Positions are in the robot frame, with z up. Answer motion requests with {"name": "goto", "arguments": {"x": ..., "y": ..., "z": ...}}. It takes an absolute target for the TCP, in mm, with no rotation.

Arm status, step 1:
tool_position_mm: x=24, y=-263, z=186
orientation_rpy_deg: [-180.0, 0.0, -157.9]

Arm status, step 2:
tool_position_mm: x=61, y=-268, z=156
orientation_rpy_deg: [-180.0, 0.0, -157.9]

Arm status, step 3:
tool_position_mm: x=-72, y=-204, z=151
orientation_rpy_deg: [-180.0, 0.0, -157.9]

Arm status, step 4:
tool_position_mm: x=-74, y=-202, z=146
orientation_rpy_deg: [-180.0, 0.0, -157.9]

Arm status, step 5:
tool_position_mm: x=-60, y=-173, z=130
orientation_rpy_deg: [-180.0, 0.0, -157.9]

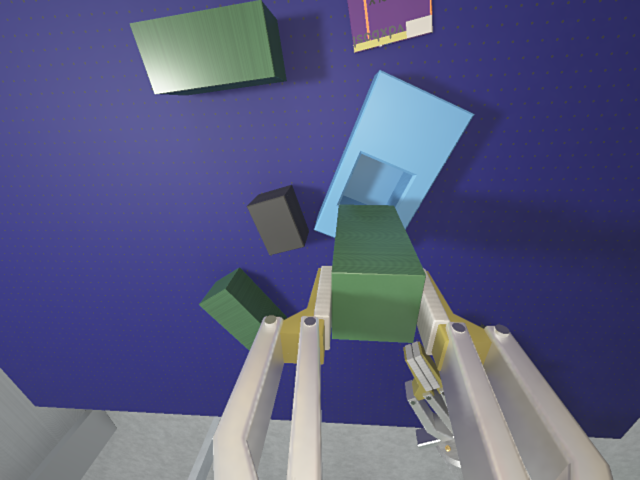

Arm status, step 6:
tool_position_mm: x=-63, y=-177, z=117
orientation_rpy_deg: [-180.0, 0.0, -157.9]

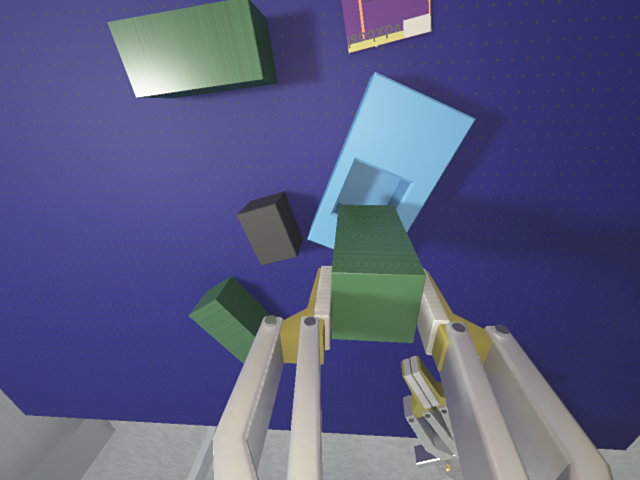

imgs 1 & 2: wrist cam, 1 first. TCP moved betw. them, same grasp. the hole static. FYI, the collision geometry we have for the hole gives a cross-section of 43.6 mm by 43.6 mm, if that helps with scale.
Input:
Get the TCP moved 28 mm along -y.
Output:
{"name": "goto", "arguments": {"x": -63, "y": -205, "z": 117}}
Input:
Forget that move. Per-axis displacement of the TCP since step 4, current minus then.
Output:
x=11, y=25, z=-29
